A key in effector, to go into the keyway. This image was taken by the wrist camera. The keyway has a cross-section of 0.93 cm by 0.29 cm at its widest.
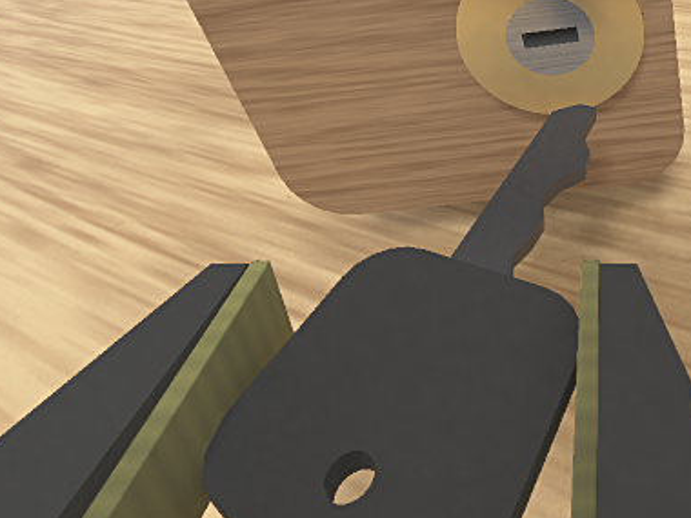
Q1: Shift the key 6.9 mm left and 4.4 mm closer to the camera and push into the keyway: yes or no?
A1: No. Tilt the key's back end 20° right and 5° closer to the camera, pivoting on its tip. Twist it 8° counterclockwise, as seen from its back end. Then make that move, and guide it straight in.
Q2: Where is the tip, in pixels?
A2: [588, 111]
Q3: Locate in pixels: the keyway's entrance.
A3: [550, 37]
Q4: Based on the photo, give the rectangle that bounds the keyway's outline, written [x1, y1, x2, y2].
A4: [521, 26, 579, 48]
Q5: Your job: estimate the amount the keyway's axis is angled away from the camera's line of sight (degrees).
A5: 29°
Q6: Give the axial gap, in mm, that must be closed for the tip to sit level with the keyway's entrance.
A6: 14.2 mm
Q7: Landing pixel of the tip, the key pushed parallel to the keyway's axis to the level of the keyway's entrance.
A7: [589, 63]
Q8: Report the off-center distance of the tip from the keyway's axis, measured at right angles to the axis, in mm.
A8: 8.2 mm
